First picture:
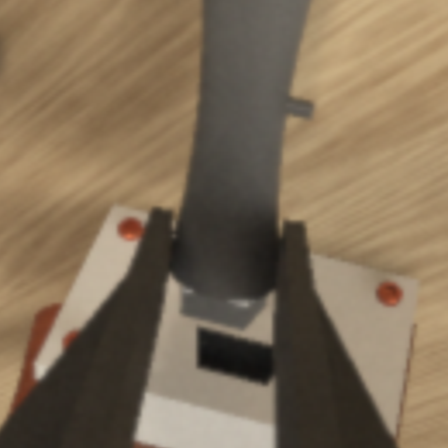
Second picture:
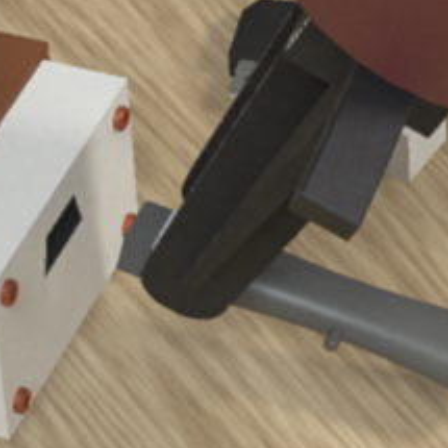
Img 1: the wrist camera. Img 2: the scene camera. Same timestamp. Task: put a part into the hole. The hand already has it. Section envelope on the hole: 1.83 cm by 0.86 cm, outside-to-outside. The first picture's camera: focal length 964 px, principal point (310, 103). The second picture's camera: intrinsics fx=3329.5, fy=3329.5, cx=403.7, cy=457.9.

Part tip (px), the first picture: (217, 310)
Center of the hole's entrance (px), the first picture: (238, 357)
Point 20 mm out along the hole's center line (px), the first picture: (247, 290)
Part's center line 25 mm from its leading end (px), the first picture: (231, 195)
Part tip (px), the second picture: (132, 230)
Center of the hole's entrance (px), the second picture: (61, 231)
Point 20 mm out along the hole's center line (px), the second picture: (160, 255)
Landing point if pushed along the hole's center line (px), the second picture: (71, 216)
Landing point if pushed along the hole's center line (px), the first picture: (213, 351)

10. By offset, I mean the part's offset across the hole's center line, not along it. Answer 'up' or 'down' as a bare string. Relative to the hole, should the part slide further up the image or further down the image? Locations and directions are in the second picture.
down

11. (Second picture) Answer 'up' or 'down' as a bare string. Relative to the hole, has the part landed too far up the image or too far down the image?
up

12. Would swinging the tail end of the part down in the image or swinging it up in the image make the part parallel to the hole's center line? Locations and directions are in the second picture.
Up

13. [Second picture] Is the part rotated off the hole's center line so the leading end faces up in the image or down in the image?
Up

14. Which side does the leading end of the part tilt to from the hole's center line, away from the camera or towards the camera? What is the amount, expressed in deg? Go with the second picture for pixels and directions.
9 deg towards

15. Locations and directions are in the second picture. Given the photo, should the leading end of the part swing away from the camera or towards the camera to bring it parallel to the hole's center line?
Away

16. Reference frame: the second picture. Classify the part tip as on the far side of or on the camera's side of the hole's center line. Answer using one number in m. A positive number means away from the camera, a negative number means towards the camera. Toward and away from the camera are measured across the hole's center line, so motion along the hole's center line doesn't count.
0.003
